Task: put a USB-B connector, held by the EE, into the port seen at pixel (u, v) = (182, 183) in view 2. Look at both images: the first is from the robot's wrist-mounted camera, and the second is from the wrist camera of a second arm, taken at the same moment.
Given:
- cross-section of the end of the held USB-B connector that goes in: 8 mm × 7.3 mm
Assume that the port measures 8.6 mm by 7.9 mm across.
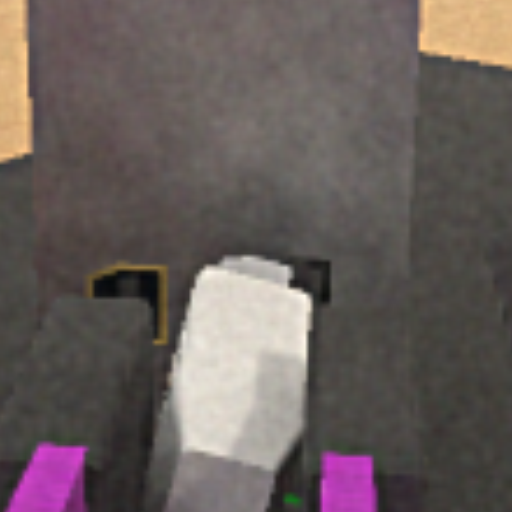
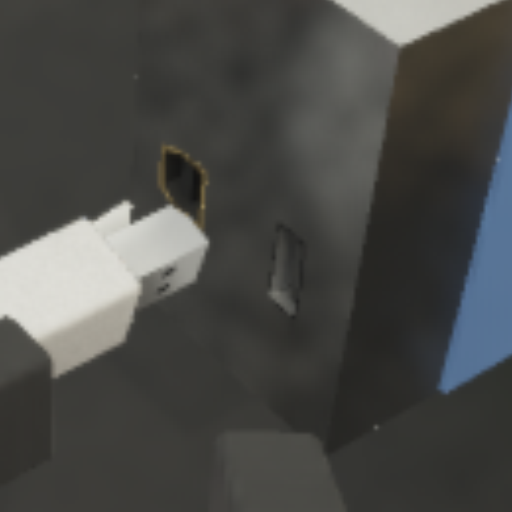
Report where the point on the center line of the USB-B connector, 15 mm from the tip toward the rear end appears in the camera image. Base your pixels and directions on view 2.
(85, 289)
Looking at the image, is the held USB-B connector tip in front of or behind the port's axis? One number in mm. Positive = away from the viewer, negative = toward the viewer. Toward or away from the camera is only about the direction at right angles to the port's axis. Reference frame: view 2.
-15.1
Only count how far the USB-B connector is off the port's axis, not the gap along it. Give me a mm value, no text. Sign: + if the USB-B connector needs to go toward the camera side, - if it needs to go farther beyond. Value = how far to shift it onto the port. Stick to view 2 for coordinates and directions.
-15.1
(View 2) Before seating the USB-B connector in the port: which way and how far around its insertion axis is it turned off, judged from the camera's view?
clockwise 14°
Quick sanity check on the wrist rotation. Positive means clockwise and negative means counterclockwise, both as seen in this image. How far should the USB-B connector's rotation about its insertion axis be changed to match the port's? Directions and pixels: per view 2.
-14°
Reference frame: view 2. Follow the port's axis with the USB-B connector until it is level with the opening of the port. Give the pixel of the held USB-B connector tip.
(260, 202)
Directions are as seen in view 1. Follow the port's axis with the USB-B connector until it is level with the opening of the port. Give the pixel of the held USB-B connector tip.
(254, 253)
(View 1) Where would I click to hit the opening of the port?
(127, 304)
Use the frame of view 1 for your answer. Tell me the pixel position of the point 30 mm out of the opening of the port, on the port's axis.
(86, 414)
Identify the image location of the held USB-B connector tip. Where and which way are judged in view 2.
(185, 239)
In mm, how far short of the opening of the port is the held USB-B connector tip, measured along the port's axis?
11.8 mm
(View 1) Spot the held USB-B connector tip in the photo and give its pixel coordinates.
(248, 290)
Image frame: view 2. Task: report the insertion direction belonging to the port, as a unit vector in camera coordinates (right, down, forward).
[0.82, -0.43, 0.38]
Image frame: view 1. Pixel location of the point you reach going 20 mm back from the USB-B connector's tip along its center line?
(237, 365)
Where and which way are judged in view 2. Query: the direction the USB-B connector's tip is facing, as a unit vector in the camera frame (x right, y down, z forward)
[0.81, -0.44, 0.38]
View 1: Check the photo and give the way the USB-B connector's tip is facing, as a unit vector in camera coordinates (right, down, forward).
[0.01, -0.39, 0.92]
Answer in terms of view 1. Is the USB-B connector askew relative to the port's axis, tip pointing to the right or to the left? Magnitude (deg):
Left, 1°
